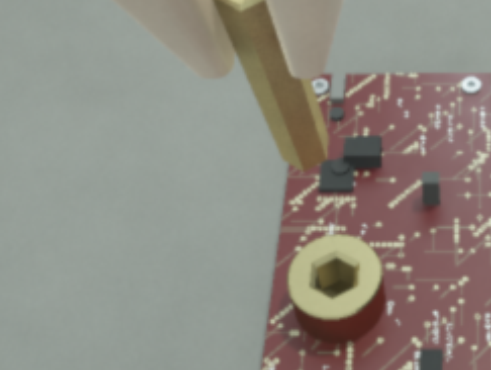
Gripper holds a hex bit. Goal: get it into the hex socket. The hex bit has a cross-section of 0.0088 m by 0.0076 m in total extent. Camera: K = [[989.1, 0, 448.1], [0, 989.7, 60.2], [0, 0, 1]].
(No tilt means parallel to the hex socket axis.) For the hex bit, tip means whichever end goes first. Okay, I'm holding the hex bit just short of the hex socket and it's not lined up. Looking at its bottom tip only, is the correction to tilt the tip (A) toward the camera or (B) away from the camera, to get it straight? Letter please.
A

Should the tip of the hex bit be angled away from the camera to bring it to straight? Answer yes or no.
no

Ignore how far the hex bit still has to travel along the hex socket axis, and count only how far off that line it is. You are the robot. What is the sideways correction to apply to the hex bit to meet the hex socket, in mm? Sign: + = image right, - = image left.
+0.7 mm

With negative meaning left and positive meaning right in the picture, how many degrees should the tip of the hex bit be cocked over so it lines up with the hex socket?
-3°

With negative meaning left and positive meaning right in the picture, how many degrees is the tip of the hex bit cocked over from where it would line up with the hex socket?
3°

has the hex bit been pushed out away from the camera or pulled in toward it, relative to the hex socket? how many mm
pulled in toward the camera, 3.0 mm

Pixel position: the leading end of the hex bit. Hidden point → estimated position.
(306, 149)

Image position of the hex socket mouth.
(334, 274)

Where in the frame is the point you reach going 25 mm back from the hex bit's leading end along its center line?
(284, 90)

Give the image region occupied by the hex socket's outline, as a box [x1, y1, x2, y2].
[314, 255, 354, 293]

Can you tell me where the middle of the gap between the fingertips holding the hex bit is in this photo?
(264, 43)

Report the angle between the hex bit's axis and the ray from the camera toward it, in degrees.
22

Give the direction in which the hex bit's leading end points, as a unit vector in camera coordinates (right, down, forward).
[0.00, 0.43, 0.90]

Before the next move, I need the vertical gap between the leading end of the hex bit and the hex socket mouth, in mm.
47.5

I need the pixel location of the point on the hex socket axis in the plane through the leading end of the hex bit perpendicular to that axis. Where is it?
(307, 135)

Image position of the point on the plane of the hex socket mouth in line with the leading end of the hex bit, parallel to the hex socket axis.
(333, 287)

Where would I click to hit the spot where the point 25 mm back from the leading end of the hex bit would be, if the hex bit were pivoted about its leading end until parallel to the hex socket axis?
(286, 51)
